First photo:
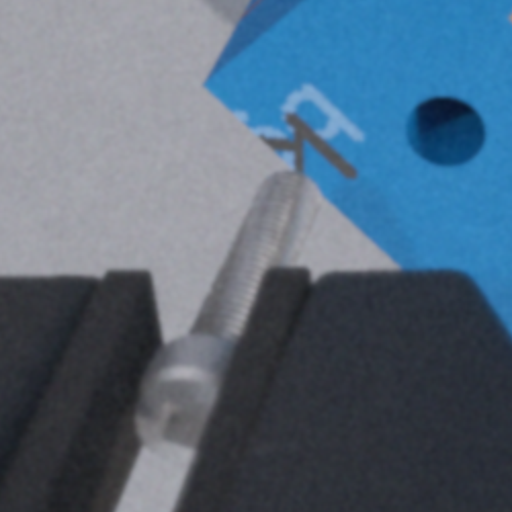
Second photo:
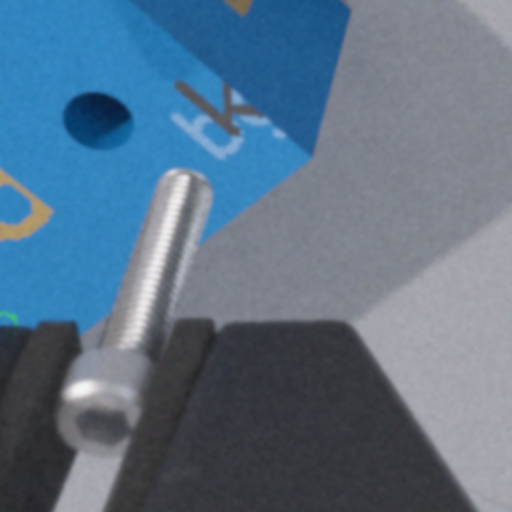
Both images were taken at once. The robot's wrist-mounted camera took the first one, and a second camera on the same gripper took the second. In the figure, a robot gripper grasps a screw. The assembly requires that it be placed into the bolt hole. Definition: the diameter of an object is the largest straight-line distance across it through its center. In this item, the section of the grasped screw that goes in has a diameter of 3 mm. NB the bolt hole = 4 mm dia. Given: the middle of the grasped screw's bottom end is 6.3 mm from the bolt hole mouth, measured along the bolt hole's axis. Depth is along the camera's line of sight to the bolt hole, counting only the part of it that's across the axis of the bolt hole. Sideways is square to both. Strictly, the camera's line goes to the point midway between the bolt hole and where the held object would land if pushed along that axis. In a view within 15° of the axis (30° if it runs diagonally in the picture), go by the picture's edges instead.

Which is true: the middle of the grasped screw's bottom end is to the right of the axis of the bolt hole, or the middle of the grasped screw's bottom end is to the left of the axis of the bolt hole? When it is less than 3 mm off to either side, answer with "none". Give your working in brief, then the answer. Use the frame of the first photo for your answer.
Tip at (290, 196), bolt hole at (445, 131)
Gap along the axis ≈ 6.3 mm
Pushed straight in, it lands at (319, 129)
Its miss has a component of 118.5 px left
Scale that way ≈ 20.47 px/mm
Offset = 118.5 / 20.47 = 5.8 mm
Final answer: Left
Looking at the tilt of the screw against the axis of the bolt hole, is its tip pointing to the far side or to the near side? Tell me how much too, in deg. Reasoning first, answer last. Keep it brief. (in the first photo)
Tip at (290, 196)
10 mm back along its center line: (235, 316)
If it were straight, that would be at (235, 319)
The difference has a component of 2.7 px to the near side
At about 19.84 px/mm, that's 2.7 / 19.84 = 0.1 mm
Its tail end leans asin(0.1 / 10) = 1° that way, so its tip points to the far side
Final answer: 1° to the far side
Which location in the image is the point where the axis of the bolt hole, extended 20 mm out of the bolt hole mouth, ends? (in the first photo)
(366, 373)
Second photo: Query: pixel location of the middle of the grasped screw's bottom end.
(185, 189)
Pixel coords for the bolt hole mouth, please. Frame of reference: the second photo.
(98, 121)
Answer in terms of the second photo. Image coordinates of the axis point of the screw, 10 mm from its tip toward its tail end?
(141, 316)
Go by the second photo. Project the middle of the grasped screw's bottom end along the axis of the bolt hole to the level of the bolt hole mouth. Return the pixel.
(209, 122)
